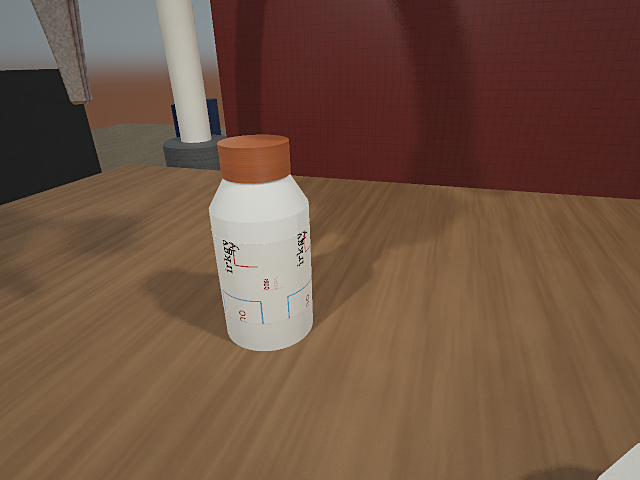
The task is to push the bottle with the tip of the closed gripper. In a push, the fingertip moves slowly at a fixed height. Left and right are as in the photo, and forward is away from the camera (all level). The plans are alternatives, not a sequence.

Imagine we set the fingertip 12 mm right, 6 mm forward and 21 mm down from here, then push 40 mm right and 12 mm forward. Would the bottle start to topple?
Yes

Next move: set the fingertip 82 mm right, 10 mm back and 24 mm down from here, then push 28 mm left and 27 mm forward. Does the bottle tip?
Yes.
